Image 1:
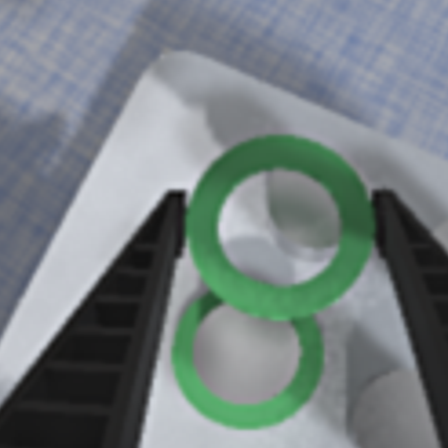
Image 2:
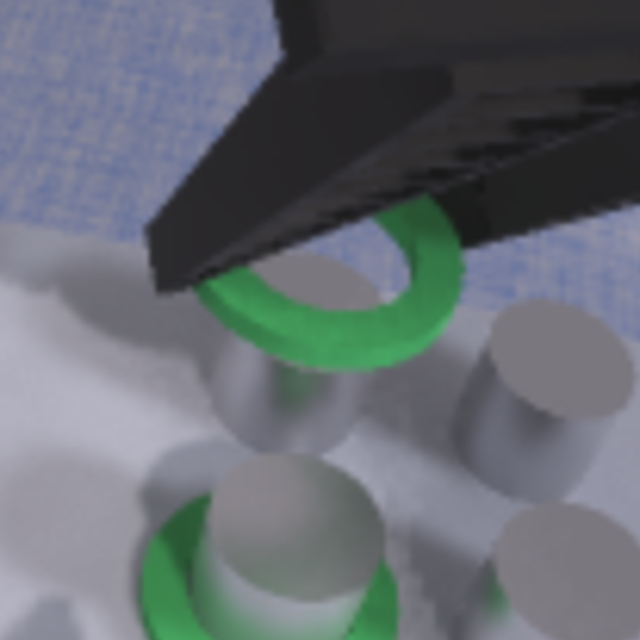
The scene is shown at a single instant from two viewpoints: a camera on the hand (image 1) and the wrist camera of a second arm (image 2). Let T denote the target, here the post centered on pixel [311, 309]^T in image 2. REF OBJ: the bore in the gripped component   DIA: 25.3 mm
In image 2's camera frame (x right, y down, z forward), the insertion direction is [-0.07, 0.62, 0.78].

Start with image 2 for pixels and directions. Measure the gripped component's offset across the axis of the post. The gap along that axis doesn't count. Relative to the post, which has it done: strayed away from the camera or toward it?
toward

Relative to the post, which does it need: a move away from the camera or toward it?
away
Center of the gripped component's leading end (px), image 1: [280, 228]
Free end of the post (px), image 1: [318, 198]
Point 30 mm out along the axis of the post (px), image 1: [326, 165]
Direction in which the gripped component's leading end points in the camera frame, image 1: [0.00, 0.38, 0.92]
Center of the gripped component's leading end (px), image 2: [319, 262]
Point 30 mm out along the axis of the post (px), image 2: [356, 165]
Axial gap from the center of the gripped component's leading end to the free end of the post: 25 mm
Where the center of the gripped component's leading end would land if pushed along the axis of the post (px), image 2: [283, 379]
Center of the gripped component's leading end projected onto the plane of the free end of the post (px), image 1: [278, 248]
